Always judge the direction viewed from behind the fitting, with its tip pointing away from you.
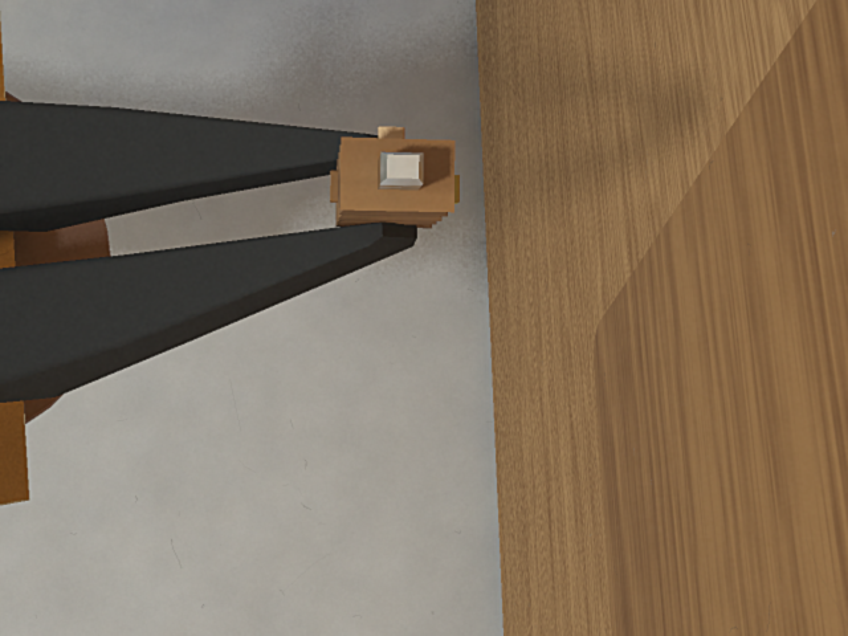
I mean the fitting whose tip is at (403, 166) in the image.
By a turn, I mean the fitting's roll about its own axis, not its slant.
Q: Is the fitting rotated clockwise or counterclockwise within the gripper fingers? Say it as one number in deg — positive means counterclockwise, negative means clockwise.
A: 4
